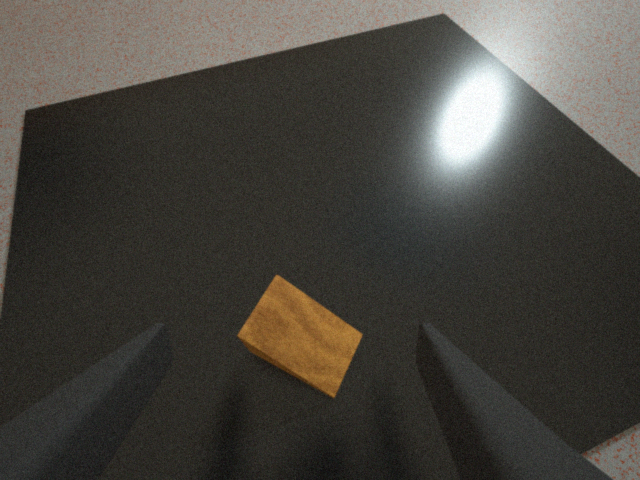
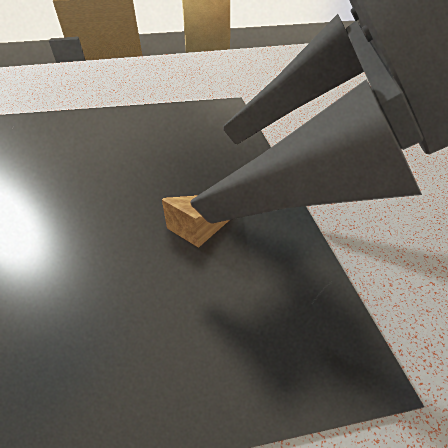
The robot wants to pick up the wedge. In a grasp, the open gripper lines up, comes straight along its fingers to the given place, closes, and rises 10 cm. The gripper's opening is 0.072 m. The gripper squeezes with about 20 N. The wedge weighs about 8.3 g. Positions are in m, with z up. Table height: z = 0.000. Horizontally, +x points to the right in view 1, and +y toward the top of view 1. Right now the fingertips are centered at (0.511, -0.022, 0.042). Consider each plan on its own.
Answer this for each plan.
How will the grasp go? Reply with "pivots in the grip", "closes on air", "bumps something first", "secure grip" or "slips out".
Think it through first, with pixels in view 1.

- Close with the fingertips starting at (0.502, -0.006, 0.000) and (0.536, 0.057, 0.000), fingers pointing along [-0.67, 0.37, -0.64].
Open fingertips: (280, 329) and (354, 208)
Their height above the table: 0.000 m
Way in: a finger hits the wedge at (319, 350).
Answer: bumps something first

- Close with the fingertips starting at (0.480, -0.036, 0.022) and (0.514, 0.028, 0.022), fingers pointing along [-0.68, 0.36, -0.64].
Open fingertips: (200, 403) and (307, 235)
Their height above the table: 0.022 m
Way in: clear.
The fingers overlap it by 0.004 m from their tips.
Width at the pads: 0.026 m
Once gripped, the pads press on it head-on.
Weight: about 8.3 g
Center of mass: (294, 332)
The pads can hold that.
Answer: secure grip

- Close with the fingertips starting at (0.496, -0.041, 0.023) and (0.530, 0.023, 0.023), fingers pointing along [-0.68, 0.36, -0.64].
Open fingertips: (247, 420) and (346, 243)
Their height above the table: 0.023 m
Way in: clear.
Between the pads: nothing. They close 0.006 m short of it.
Answer: closes on air

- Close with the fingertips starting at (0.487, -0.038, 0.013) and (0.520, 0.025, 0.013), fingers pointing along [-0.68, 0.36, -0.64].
Open fingertips: (226, 413) and (323, 250)
Their height above the table: 0.013 m
Way in: clear.
The fingers overlap it by 0.009 m from their tips.
Width at the pads: 0.026 m
Once gripped, the pads press on it head-on.
Weight: about 8.3 g
Center of mass: (294, 332)
The pads can hold that.
Answer: secure grip

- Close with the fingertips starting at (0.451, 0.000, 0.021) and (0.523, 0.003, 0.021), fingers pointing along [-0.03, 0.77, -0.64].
Open fingertips: (142, 298) and (331, 291)
Their height above the table: 0.021 m
Way in: clear.
The fingers overlap it by 0.012 m from their tips.
They meet a corner or a slope.
That's too steep for friction to hold.
Answer: slips out

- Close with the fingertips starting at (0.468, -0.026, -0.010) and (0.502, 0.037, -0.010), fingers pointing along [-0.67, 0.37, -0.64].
Open fingertips: (200, 385) and (289, 253)
Their height above the table: -0.010 m
Way in: a finger hits the table at (235, 418).
Answer: bumps something first
